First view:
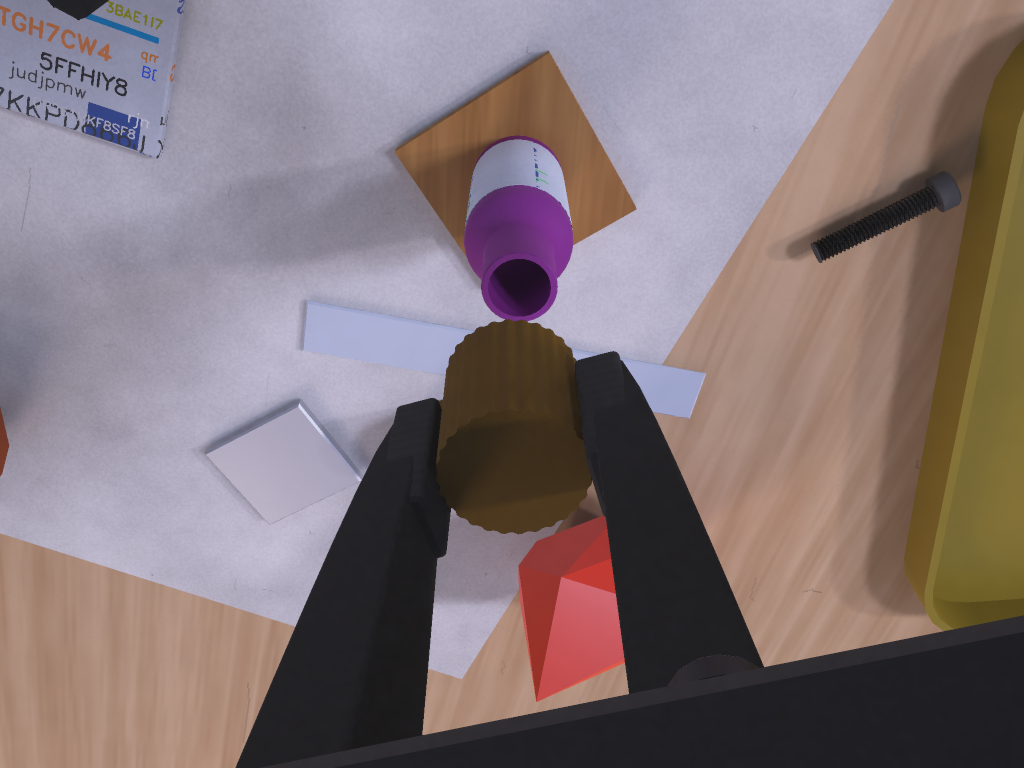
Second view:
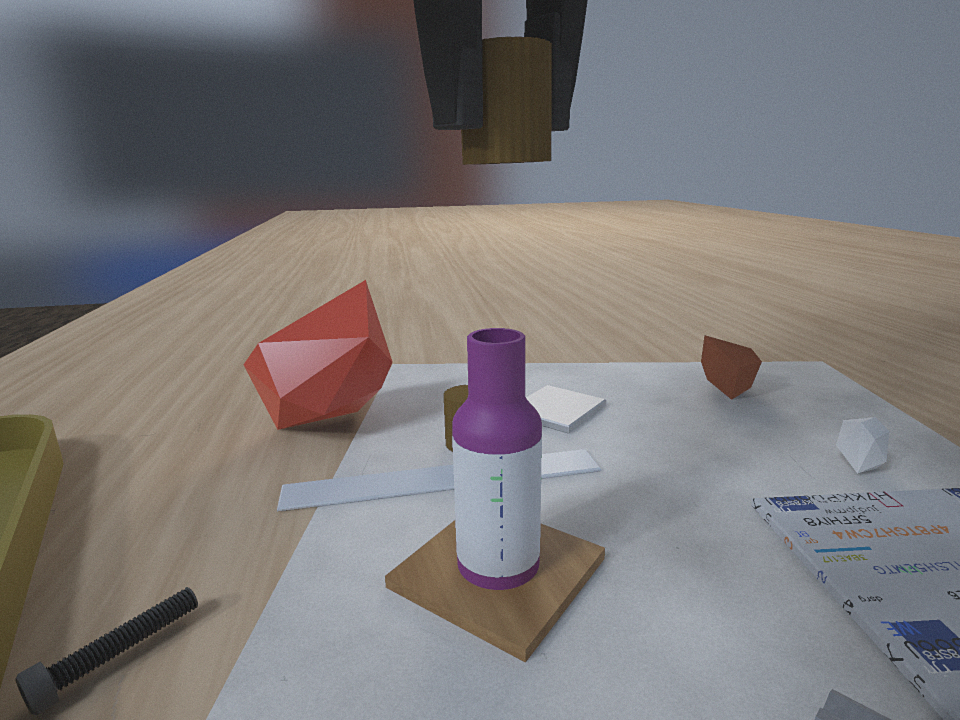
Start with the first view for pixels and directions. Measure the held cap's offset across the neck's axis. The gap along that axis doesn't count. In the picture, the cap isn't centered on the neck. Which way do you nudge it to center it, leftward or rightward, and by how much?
Rightward, 1 mm
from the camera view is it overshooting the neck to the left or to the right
to the left
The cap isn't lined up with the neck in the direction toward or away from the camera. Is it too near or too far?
Too near
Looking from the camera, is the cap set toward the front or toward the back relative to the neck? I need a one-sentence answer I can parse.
It is set toward the front.
